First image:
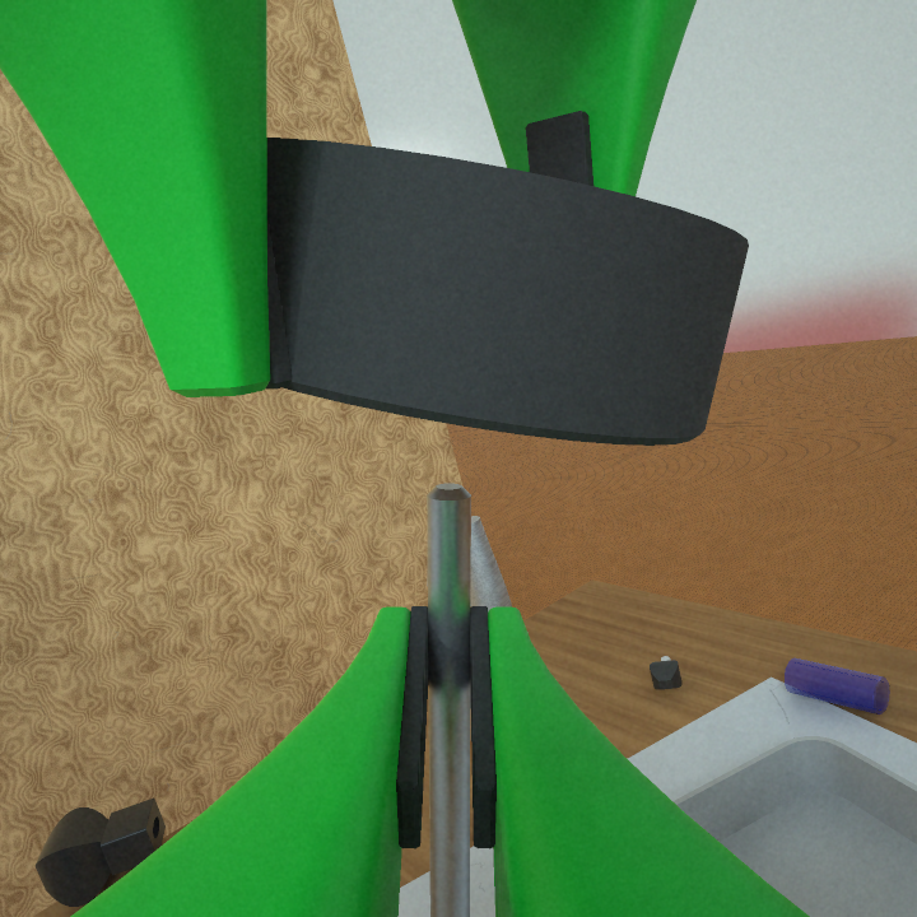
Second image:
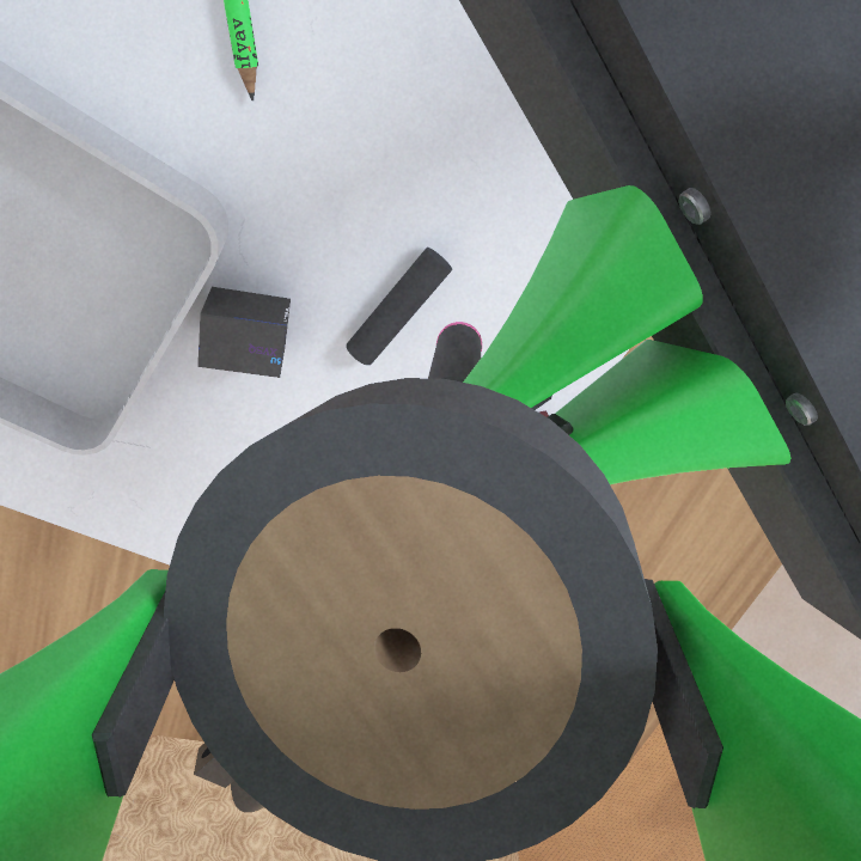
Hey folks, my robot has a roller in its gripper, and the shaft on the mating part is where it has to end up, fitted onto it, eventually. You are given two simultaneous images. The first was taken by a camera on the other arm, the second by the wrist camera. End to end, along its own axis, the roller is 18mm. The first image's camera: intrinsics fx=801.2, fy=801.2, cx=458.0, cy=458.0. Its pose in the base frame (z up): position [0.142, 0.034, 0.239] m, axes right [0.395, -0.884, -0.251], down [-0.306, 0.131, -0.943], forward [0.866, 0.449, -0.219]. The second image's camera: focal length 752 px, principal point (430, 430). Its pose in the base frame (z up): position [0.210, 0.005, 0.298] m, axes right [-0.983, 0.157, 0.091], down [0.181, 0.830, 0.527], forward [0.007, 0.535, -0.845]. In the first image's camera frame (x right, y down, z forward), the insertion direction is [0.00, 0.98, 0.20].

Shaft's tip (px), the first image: (448, 486)
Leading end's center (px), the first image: (449, 385)
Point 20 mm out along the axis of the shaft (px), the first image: (448, 291)
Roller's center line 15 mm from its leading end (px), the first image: (474, 235)
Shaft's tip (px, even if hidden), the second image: (433, 538)
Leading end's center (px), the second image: (427, 579)
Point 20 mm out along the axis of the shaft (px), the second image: (421, 624)
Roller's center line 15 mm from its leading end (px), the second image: (403, 637)
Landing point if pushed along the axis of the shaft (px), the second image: (432, 538)
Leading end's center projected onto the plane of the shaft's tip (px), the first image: (449, 486)
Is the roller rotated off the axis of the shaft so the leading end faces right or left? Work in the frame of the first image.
Left
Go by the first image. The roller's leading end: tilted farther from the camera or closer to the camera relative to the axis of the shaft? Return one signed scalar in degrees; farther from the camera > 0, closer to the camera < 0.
0
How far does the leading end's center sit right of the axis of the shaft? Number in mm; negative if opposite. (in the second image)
-0.1
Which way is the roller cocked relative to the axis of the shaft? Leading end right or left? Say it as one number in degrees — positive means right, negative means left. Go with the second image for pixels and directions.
6
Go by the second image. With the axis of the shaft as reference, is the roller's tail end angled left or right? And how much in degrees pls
Left, 6°
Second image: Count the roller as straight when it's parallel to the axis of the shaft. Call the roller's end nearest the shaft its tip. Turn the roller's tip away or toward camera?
toward
